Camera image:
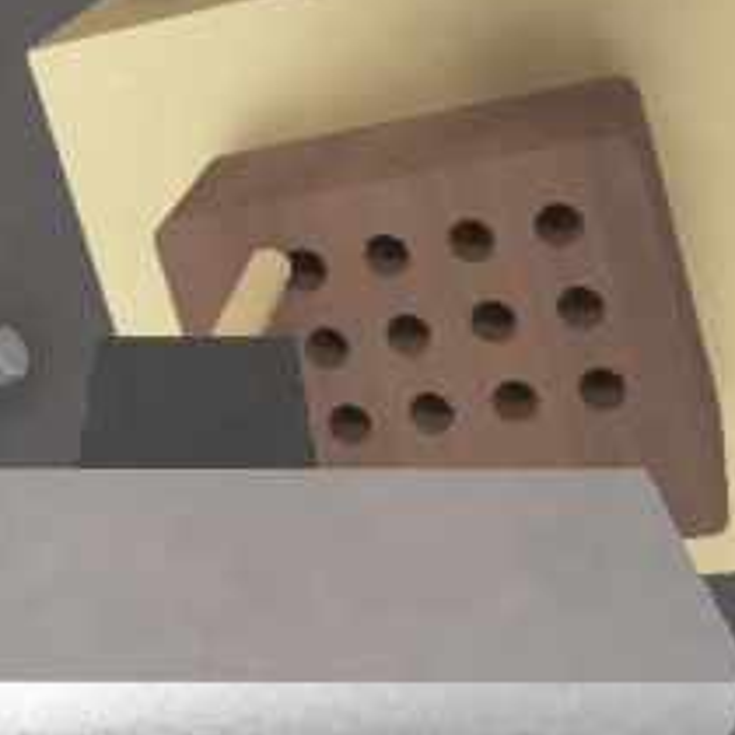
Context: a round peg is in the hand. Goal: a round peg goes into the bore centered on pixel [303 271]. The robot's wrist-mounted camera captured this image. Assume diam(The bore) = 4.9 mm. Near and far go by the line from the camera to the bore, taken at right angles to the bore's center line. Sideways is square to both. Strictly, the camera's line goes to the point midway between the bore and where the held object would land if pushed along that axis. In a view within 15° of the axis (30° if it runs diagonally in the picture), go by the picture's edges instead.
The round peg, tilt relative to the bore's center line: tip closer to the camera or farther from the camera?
closer

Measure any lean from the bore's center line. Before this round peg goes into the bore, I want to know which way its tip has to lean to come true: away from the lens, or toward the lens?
Away from the lens

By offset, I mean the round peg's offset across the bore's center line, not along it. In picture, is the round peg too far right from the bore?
No

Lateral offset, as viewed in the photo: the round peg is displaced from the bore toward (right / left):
Left
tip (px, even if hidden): (271, 266)
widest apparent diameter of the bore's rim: 45 px
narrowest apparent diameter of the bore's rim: 40 px
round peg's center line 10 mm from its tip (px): (248, 311)
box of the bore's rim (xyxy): [282, 250, 325, 291]
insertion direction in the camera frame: [0.28, -0.24, 0.93]
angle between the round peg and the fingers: 17°

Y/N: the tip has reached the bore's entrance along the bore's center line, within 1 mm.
yes
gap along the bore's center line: 0.5 mm
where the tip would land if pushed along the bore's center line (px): (272, 264)
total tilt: 5°
